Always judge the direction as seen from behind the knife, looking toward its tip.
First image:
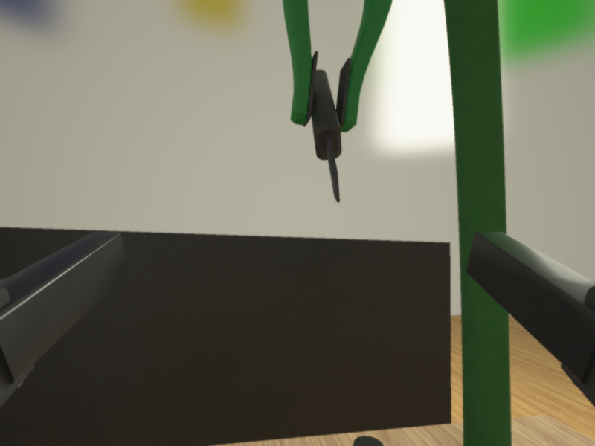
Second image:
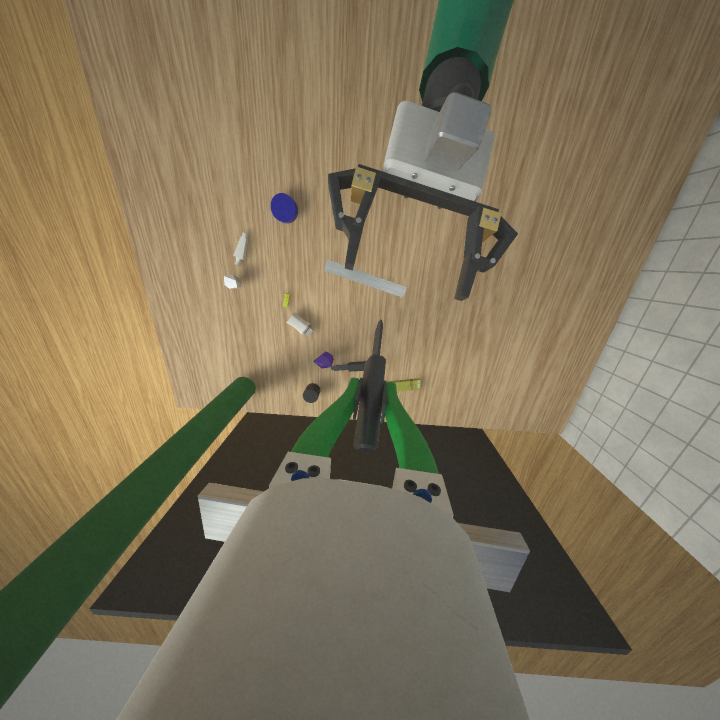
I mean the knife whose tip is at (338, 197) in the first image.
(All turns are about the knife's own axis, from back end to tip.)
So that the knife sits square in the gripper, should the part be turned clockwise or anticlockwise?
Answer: Anticlockwise
